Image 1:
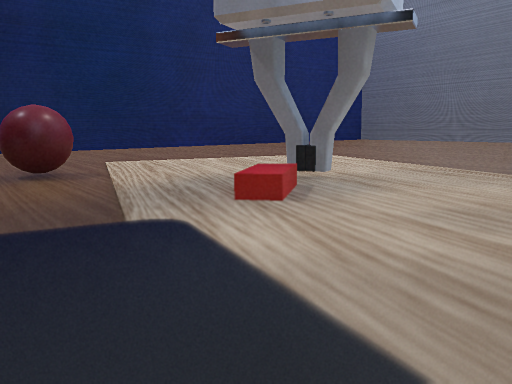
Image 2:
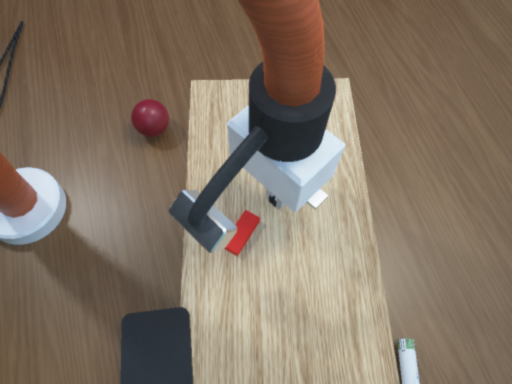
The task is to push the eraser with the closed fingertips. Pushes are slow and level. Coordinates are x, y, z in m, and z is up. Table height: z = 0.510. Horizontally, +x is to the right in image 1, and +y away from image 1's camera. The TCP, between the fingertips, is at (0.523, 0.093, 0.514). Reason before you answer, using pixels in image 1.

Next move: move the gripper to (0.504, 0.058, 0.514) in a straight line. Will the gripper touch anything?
Path of the gripper's tip: (309, 170) to (278, 177)
Height above the table: 0.004 m to 0.004 m
After 0.025 m, a finger hits the eraser at (295, 163).
Answer: Yes
